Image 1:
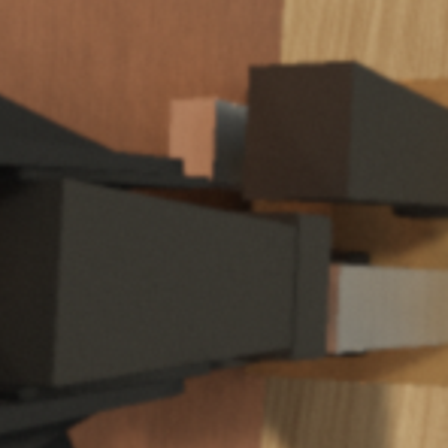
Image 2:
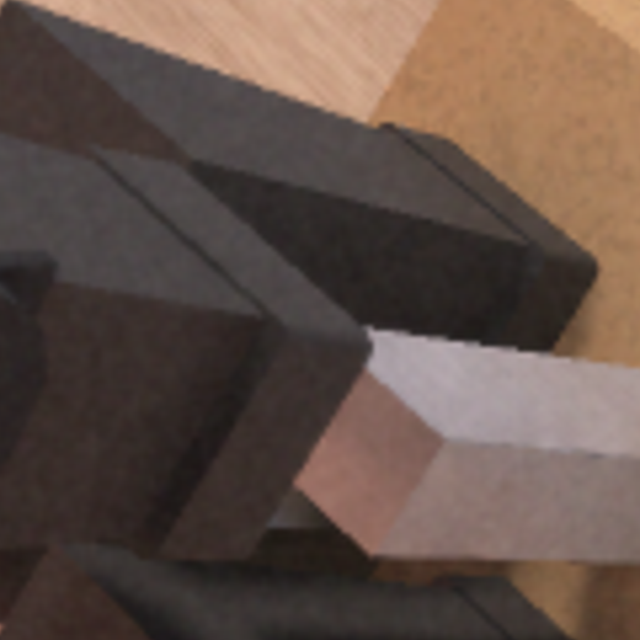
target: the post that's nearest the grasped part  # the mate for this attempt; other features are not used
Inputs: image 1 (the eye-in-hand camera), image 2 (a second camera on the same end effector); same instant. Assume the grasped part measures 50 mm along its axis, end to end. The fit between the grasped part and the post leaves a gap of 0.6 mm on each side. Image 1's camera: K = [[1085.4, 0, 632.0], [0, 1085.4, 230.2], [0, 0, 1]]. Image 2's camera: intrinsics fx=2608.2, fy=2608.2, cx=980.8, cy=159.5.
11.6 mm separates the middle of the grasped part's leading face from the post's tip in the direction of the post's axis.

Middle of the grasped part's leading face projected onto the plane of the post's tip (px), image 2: (329, 373)

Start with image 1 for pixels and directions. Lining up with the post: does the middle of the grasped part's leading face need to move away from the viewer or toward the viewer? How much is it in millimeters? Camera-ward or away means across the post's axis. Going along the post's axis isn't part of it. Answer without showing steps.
2.7 mm away

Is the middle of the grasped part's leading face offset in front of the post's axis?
Yes
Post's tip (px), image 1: (314, 307)
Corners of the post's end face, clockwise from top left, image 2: (311, 318), (445, 439), (372, 557), (241, 433)

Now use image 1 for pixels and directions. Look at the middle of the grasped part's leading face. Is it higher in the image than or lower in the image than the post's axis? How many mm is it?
3.3 mm higher

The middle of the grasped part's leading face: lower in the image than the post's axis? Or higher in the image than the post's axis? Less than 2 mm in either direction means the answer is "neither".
Higher

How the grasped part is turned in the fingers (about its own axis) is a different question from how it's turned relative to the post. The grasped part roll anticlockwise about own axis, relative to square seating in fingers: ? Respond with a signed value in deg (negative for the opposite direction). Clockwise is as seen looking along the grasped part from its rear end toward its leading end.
0
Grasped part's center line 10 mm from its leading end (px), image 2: (88, 344)
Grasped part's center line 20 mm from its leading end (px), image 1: (189, 284)
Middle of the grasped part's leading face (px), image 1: (283, 286)
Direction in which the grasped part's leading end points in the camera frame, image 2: [0.43, 0.15, 0.89]
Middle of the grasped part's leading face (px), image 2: (207, 358)
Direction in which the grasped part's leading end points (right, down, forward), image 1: [0.32, 0.06, 0.94]
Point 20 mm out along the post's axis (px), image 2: (119, 416)
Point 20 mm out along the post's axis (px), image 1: (230, 308)

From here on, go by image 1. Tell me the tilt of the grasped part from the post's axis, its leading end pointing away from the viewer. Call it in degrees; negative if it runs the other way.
0
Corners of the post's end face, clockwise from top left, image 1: (291, 264), (340, 264), (336, 352), (288, 350)
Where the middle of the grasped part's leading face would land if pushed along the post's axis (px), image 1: (328, 287)
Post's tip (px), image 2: (341, 436)
